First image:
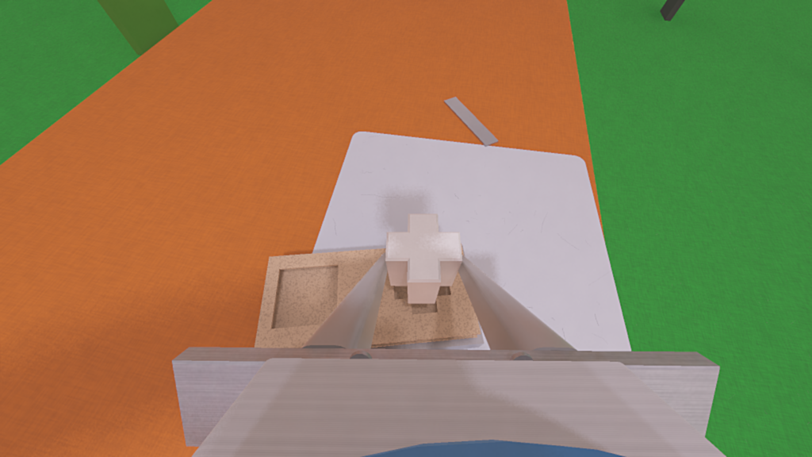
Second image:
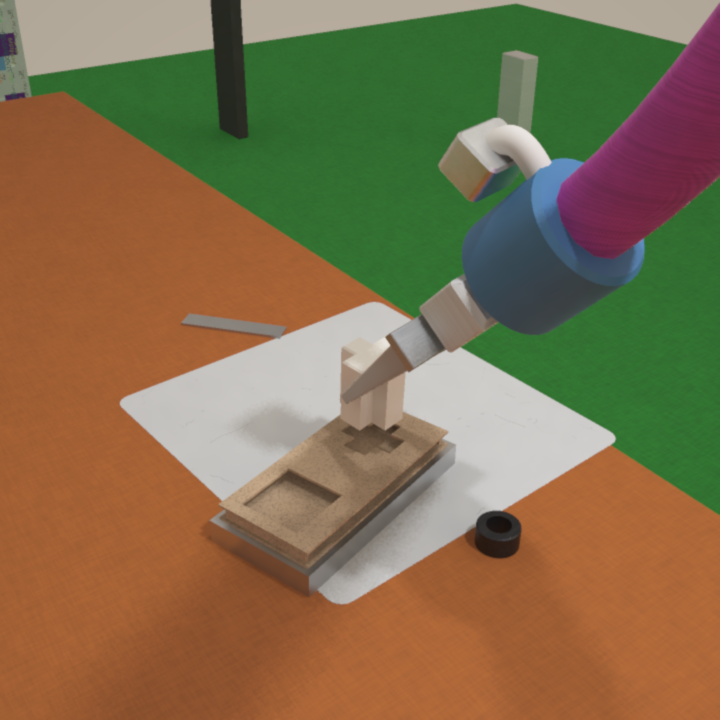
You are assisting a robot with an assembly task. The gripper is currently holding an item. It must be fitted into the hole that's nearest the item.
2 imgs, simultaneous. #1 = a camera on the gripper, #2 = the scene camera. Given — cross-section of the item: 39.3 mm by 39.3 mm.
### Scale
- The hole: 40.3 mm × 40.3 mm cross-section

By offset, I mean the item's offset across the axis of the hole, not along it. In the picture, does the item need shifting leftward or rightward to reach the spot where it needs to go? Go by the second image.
It needs shifting rightward.

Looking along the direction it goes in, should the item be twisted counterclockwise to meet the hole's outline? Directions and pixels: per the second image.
Yes.

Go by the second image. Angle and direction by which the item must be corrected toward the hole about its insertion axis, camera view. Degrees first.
6° counterclockwise

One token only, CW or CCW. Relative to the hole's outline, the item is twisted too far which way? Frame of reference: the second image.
CW

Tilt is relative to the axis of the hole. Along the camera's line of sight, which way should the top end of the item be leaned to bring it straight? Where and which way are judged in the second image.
Away from the camera

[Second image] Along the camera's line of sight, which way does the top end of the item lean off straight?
Toward the camera
